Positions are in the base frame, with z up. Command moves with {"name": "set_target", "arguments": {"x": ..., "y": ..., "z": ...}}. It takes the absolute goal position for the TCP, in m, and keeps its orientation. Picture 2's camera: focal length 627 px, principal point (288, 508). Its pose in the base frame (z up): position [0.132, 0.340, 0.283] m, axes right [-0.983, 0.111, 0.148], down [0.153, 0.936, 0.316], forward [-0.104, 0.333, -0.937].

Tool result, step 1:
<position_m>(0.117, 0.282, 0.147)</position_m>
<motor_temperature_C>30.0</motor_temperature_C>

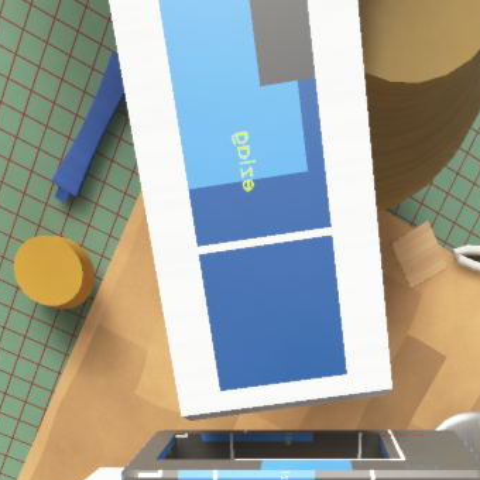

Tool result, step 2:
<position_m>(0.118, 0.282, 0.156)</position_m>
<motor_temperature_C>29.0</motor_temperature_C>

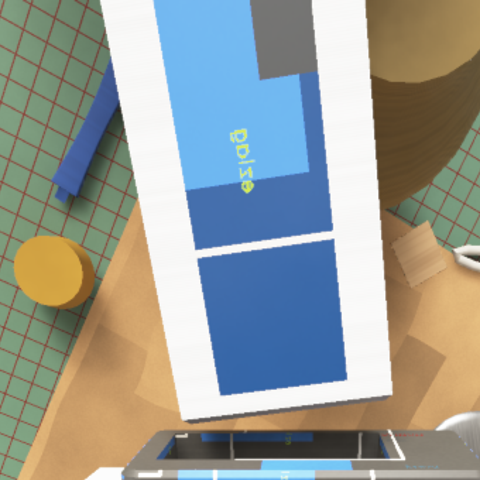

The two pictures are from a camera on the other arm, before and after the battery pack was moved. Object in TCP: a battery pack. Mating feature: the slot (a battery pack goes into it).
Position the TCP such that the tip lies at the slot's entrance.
{"name": "set_target", "arguments": {"x": 0.122, "y": 0.289, "z": 0.160}}
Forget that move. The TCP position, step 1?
(0.117, 0.282, 0.147)
